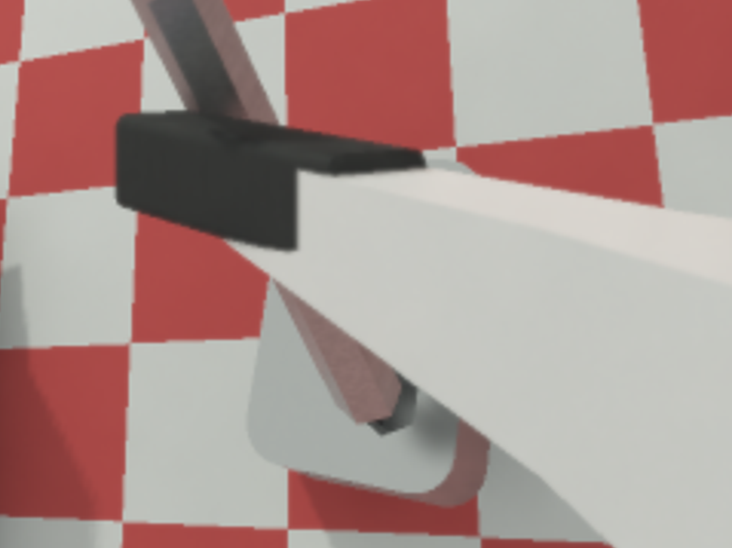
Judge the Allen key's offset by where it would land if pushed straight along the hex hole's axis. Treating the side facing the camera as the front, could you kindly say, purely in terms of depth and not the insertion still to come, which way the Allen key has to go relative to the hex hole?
Toward the back
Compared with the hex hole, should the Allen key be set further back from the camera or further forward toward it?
Further back
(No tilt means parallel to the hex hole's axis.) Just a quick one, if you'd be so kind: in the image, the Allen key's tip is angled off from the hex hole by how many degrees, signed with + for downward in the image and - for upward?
+24°
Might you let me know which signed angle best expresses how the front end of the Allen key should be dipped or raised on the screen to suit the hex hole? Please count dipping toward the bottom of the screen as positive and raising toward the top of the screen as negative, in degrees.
-24°
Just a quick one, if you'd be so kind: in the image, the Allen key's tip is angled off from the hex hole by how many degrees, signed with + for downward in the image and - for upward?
+24°
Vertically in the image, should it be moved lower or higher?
Higher
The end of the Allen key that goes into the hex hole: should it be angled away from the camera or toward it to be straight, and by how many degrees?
Away from the camera, 8°
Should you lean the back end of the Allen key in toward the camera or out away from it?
toward
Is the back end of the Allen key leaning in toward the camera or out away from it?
away
